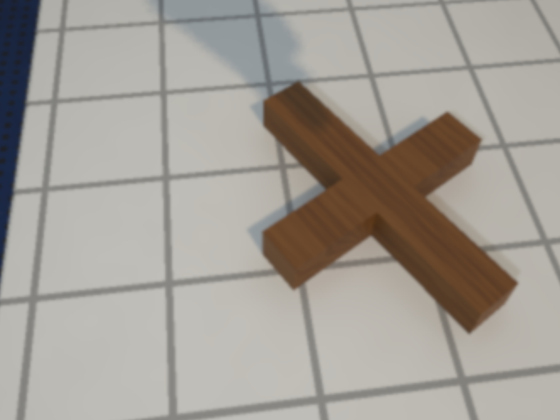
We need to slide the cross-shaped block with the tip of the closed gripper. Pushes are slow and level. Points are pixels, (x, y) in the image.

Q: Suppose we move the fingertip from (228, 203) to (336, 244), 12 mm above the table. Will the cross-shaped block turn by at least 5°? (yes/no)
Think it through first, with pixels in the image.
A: In the image, it goes mostly right.
The center of mass is at (375, 195).
The push's line passes below the center of mass.
Pushing right, below the center of mass, turns it counterclockwise.
Answer: yes
